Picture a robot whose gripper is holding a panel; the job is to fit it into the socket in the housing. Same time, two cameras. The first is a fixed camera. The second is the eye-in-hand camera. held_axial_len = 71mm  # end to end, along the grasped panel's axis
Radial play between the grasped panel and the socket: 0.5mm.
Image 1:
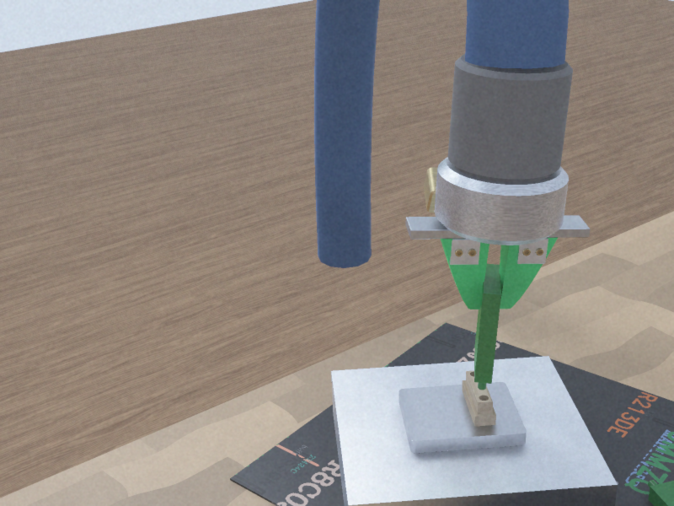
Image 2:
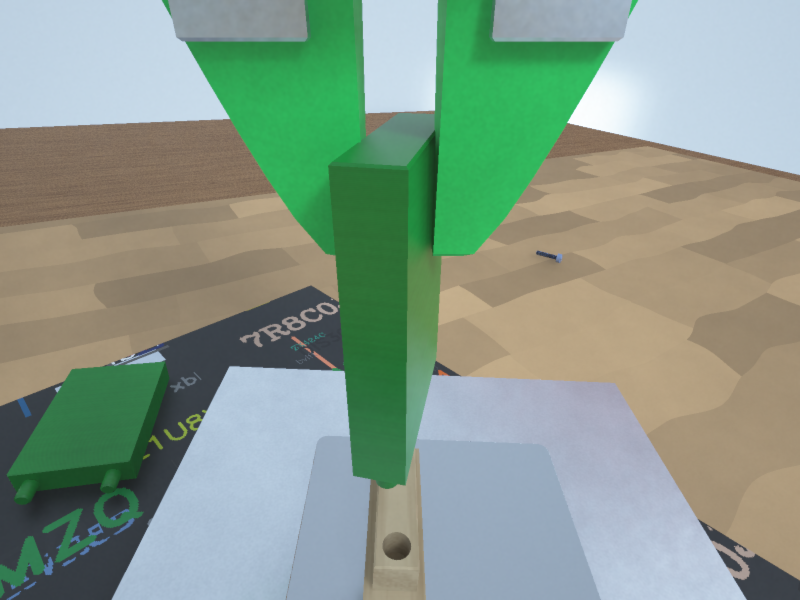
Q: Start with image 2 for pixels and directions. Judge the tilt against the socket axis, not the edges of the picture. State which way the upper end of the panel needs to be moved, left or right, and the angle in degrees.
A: Right, 3 degrees
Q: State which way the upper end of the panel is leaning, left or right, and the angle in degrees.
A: Left, 3 degrees
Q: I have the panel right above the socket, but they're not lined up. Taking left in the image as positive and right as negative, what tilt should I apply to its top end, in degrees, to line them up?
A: -3°
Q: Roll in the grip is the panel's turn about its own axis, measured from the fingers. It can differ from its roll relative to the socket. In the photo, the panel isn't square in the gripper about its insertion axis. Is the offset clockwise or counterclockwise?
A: Clockwise
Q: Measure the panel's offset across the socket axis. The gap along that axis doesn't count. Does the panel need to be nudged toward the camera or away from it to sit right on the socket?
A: Toward it
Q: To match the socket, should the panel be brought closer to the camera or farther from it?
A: Closer
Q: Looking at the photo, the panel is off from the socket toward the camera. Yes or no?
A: No
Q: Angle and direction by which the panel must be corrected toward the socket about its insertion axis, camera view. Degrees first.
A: 12° counterclockwise
